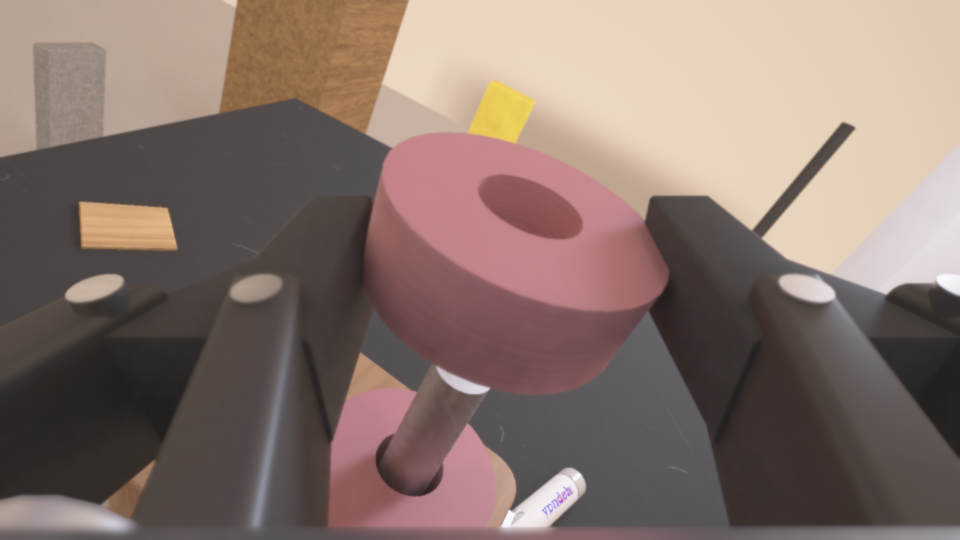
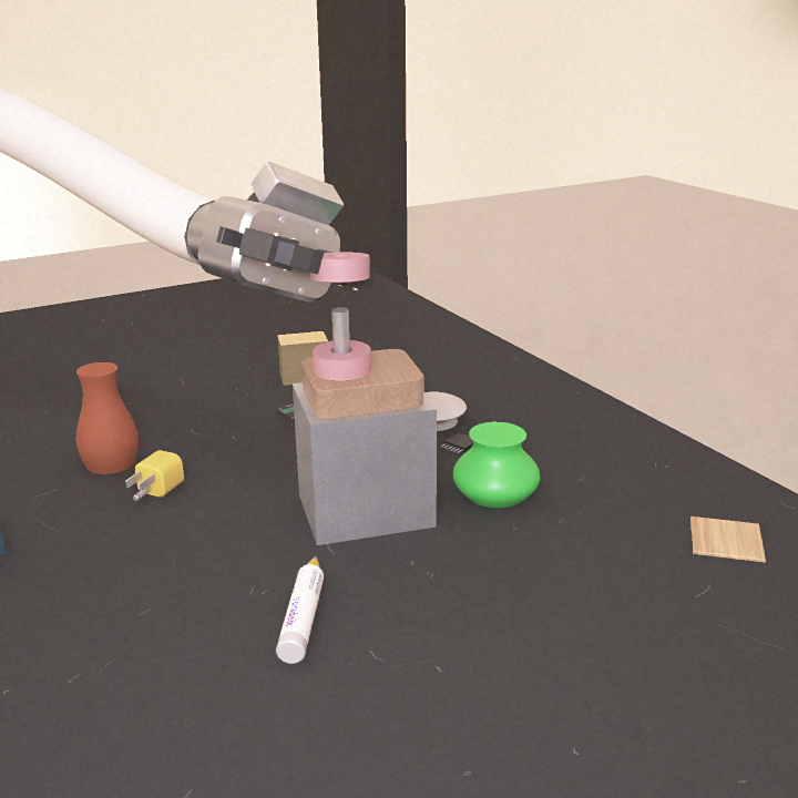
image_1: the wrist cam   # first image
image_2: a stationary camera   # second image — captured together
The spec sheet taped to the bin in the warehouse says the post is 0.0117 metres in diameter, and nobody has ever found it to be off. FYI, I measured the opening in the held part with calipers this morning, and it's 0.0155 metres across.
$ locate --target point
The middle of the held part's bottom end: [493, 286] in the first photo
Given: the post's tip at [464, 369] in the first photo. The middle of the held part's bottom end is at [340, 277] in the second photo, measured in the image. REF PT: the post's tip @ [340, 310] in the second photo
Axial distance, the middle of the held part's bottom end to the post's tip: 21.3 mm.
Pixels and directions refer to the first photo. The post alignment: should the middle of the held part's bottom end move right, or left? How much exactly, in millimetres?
right, 2.7 mm
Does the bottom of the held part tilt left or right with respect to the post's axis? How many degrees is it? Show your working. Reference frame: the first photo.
Bottom at [493, 286]
10 mm back along its center line: [517, 234]
If it were straight, that would be at [523, 233]
The difference has a component of 4.2 px left
At about 6.94 px/mm, that's 4.2 / 6.94 = 0.6 mm
Its tail end leans asin(0.6 / 10) = 3° that way, so its bottom points right
Answer: right, 3°
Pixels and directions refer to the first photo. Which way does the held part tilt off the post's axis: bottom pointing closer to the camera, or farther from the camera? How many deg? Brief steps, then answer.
If it were straight, the held part would be seen about 61° from end-on
It's seen about 54° from end-on
Its tail end leans 61 - 54 = 7° closer to the camera, so its bottom points farther from the camera
Answer: farther, 7°
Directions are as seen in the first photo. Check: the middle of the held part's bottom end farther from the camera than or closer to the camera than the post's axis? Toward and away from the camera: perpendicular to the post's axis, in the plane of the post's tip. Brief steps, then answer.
The first photo: bottom at [493, 286], post at [464, 369]
The second photo: bottom at [340, 277], post at [340, 310]
Let g be the gap along the axis, d the offset away from the first photo's camera, and s the offset to the right in the first photo
s ≈ -2.7 mm
In the first photo it looks 13.2 mm out along the axis: 0.78 g + 0.63 d + 0.01 s = 13.2
In the second photo it looks 22.0 mm out along the axis: 0.95 g - 0.3 d - 0.11 s = 22.0
Solving: g = 21.2 mm, d = -5.2 mm
Answer: closer
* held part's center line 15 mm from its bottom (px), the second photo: [339, 256]
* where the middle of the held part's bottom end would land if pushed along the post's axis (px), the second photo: [341, 307]
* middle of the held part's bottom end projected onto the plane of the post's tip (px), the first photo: [442, 378]
